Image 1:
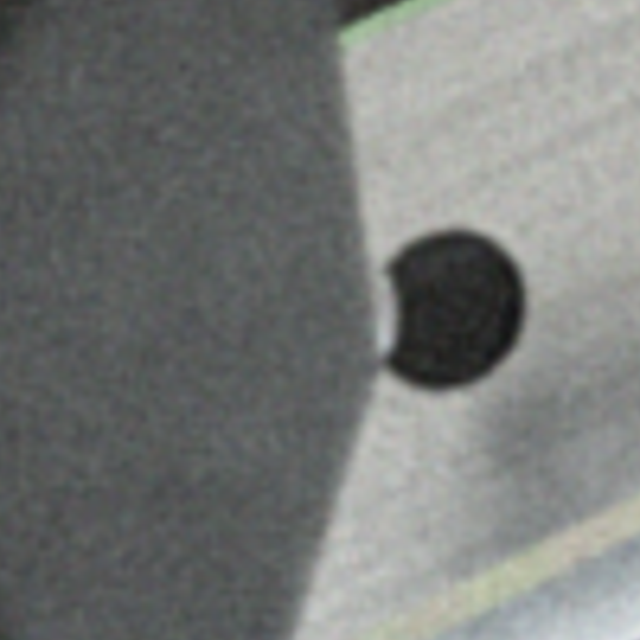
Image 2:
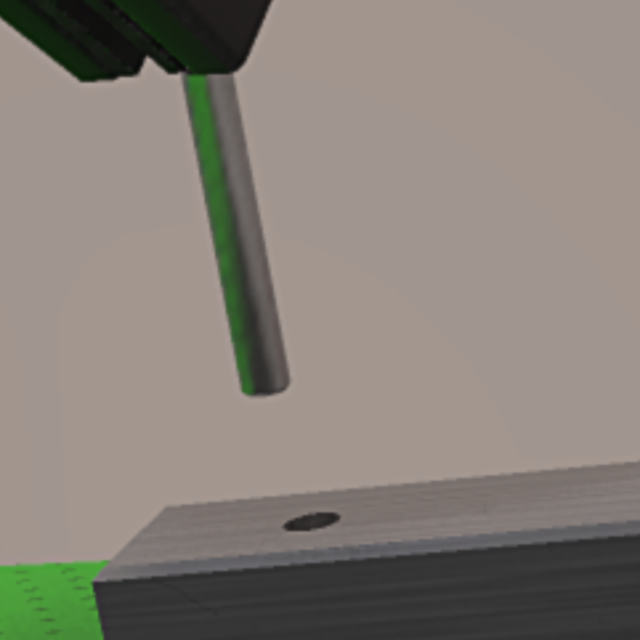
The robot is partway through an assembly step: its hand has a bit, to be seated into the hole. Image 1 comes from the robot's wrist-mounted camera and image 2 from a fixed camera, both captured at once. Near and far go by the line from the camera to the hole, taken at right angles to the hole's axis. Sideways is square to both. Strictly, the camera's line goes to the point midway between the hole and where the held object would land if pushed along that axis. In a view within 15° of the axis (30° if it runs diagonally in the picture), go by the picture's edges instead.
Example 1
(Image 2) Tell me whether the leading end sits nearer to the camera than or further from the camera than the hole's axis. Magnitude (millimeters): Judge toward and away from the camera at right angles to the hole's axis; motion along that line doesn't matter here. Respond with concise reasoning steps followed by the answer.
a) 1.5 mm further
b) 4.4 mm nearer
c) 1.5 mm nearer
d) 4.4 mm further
Image 2: leading end at (267, 391), hole at (311, 521)
Image 1: leading end at (323, 323), hole at (446, 309)
Let g be the gap along the axis, d the offset away from image 2's camera, and s the offset to the right in image 2
s ≈ -1.8 mm
In image 2 it looks 12.1 mm out along the axis: 0.96 g + 0.27 d = 12.1
In image 1 it looks 2.9 mm out along the axis: 0.29 g + 0.92 d - 0.26 s = 2.9
Solving: g = 13.0 mm, d = -1.5 mm
Final answer: c

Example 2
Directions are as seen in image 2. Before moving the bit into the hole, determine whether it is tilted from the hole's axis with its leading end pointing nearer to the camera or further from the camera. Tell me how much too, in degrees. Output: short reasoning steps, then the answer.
If it were straight, the bit would be seen about 77° from end-on
It's seen about 77° from end-on
Its tail end leans 77 - 77 = 0°
Final answer: 0 degrees
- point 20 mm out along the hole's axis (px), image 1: (270, 206)
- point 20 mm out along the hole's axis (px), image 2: (271, 308)
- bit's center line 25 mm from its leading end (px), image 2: (214, 114)
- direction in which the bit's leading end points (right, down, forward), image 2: [0.19, 0.94, 0.28]
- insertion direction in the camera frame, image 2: [0.19, 0.94, 0.28]
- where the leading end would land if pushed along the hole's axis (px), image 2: (293, 529)
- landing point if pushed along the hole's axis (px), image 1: (433, 381)
